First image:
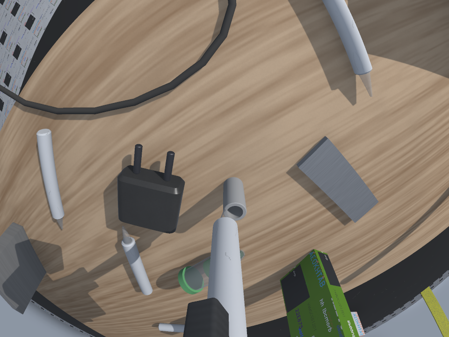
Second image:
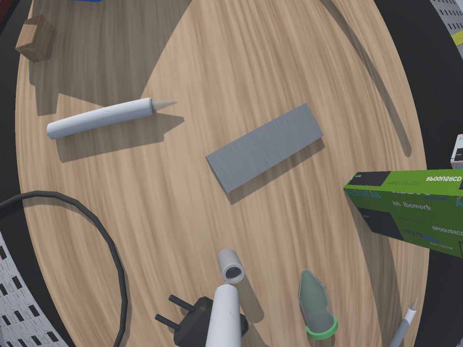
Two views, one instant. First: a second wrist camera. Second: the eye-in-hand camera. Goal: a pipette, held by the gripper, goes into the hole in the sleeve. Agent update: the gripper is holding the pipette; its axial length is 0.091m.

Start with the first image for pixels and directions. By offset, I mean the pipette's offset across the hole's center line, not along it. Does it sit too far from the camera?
No.
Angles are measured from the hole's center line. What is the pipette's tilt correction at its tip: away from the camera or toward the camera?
The tip needs 9.1° toward the camera.
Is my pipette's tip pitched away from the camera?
Yes.
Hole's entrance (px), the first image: (234, 212)
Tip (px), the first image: (225, 210)
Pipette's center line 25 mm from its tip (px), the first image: (225, 238)
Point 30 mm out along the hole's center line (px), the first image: (237, 255)
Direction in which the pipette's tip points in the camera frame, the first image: [0.00, -0.32, 0.95]
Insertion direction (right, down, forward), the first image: [0.00, -0.46, 0.89]
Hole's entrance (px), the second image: (233, 274)
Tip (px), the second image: (227, 281)
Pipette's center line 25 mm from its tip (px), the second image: (226, 303)
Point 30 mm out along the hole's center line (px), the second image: (245, 301)
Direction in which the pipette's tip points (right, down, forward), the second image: [0.00, 0.07, 1.00]
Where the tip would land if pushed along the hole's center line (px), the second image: (227, 281)
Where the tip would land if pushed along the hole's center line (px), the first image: (225, 209)
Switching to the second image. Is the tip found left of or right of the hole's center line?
Left
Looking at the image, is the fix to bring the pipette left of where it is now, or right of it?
The fix is to bring it right.
